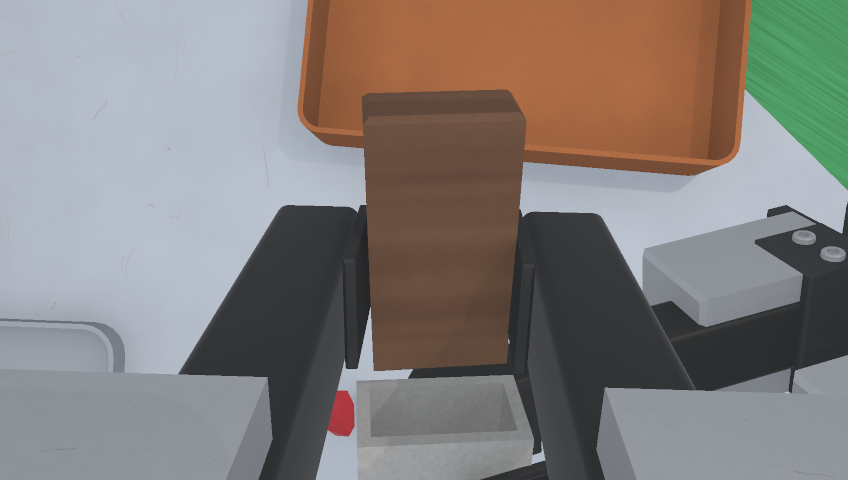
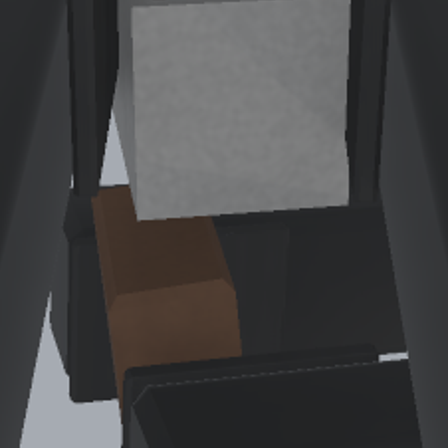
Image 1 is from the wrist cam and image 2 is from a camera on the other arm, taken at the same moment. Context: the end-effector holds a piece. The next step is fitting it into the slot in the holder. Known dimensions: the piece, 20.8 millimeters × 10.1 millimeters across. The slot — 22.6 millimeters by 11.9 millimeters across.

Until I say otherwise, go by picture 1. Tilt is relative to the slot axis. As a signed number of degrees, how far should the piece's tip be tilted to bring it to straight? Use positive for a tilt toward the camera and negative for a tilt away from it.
+5°
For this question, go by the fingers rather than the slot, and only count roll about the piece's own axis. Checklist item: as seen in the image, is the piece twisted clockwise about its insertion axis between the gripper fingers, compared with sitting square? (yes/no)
No
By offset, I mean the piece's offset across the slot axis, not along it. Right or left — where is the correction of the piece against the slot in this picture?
Right
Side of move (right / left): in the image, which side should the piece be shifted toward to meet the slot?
Right
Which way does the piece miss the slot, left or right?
left
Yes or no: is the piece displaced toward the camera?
No
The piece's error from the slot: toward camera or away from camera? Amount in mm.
Away from camera, 5.2 mm.
